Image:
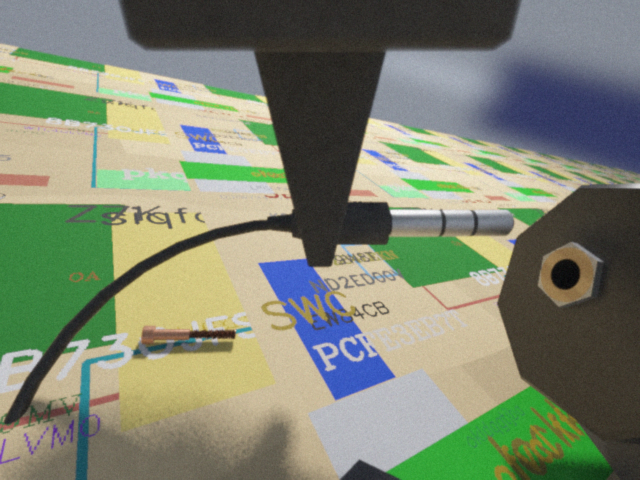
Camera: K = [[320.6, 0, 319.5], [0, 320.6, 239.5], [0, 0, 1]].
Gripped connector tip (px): (508, 223)
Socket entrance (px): (565, 274)
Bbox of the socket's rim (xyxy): [550, 258, 580, 290]
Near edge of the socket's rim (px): (580, 278)
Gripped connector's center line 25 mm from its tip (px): (406, 223)
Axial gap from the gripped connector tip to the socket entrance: 0.98 cm
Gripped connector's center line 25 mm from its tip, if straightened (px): (415, 201)
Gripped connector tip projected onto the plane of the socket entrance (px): (542, 231)

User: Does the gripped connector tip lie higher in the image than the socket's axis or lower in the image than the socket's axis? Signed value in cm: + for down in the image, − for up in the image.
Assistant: -0.87

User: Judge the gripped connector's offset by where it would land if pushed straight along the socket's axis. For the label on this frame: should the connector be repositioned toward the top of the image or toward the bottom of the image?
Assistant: Bottom

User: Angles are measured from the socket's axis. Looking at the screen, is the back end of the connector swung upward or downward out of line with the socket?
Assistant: downward

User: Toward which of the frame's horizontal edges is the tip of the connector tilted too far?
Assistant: Toward the top edge

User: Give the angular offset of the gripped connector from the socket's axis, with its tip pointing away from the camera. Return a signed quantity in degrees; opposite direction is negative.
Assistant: -9

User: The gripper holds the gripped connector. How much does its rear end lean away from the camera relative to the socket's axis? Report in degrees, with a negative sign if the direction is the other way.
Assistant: +9

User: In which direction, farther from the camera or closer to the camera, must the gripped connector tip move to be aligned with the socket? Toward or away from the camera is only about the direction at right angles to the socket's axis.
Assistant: Closer

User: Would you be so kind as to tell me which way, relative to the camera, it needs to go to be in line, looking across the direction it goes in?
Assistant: Toward the camera
